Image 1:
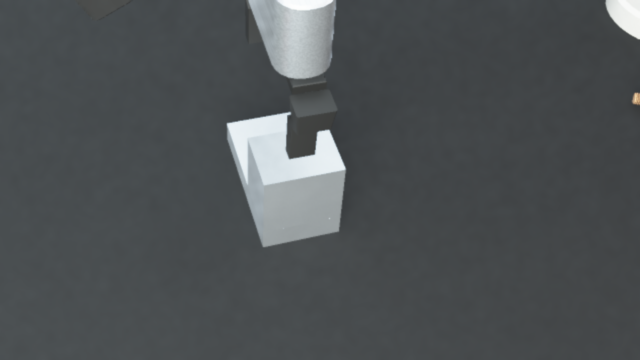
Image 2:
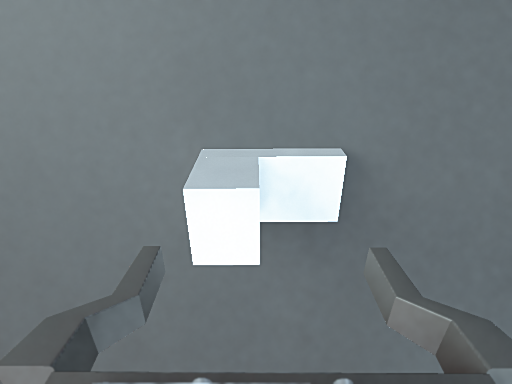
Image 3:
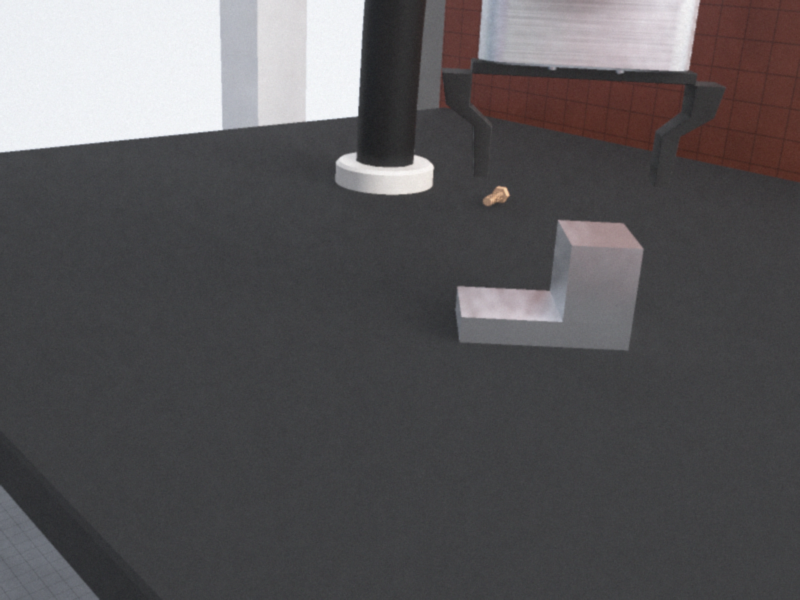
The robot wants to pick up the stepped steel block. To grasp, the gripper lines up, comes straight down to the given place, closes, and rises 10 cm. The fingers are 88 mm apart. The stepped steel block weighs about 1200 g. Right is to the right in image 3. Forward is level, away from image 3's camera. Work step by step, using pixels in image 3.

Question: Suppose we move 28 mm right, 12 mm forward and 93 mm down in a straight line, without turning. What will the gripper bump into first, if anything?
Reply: Path of the gripper's tip: [569, 178] to [594, 331]
Height above the table: 90 mm to -3 mm
After 80 mm, a finger hits the stepped steel block at [514, 305].
Answer: The stepped steel block
